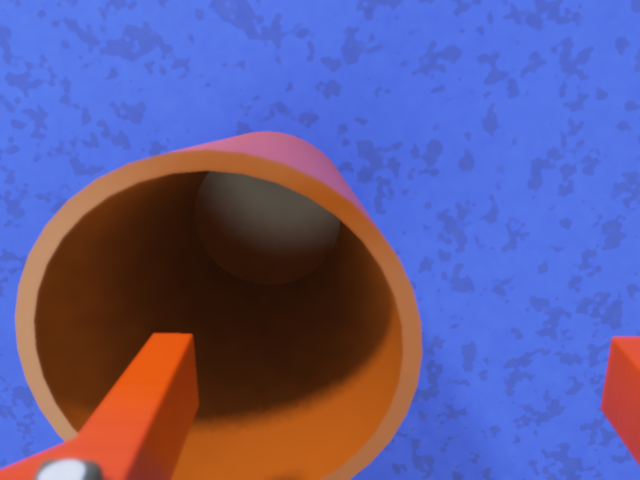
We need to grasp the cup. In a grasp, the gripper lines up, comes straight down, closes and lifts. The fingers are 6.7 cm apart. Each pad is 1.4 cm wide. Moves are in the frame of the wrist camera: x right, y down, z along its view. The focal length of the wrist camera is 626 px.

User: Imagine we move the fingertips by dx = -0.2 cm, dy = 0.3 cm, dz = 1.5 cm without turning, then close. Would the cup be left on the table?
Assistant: No.

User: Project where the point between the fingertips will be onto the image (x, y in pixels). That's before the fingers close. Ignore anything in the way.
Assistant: [378, 369]

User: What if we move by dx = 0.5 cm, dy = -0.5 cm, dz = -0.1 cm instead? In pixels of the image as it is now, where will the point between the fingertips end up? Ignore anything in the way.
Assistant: [429, 340]

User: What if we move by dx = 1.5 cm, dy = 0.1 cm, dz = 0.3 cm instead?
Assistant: [485, 373]
